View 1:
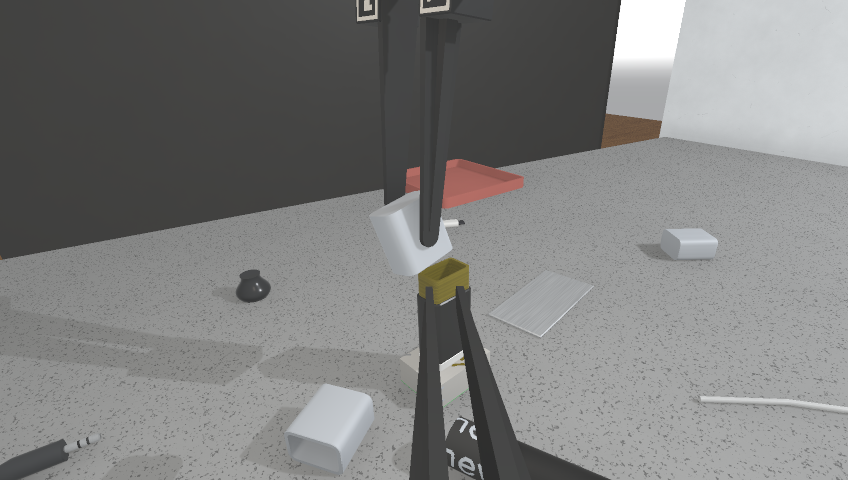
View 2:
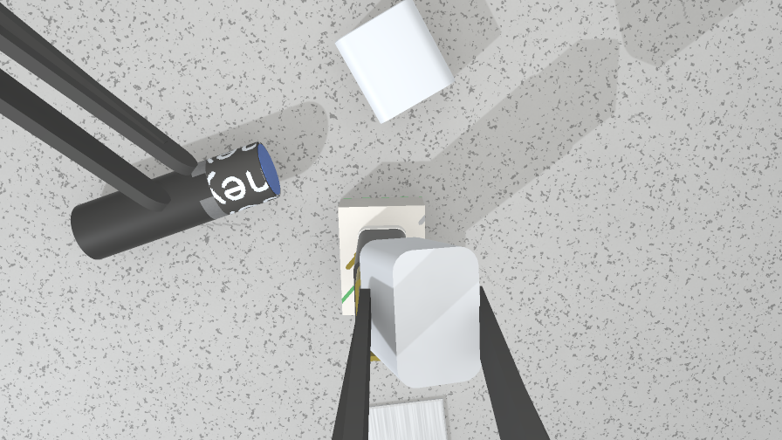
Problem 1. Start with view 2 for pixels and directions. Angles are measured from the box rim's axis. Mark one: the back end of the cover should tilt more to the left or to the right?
left
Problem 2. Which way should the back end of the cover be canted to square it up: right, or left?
It should be canted left.
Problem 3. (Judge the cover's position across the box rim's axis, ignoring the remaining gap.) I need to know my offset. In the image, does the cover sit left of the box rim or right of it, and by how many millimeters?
Right of it, 4.1 mm
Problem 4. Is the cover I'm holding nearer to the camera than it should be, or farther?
It's nearer than it should be.
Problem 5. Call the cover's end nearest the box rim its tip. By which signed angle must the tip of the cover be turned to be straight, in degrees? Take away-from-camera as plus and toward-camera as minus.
-11°
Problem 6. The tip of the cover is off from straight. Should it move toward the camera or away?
toward
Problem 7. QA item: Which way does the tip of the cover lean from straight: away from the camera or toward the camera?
The tip leans 11° away from the camera.
